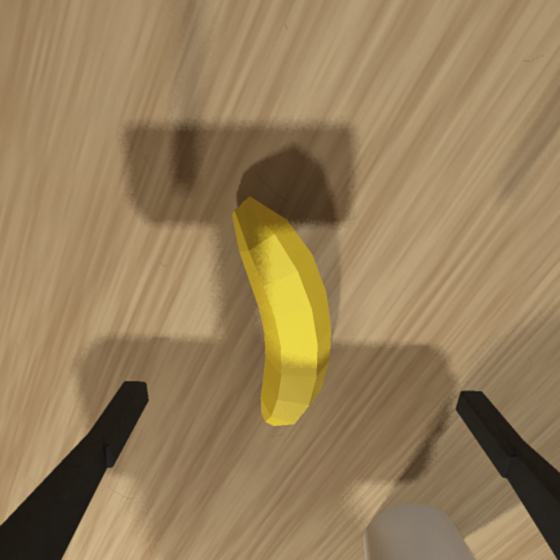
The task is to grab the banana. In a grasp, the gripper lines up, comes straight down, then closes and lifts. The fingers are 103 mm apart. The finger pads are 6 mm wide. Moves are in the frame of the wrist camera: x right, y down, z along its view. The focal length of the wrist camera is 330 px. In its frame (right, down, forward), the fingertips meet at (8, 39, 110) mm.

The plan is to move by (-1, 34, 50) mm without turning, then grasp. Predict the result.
A finger catches its edge, and pushes it aside.
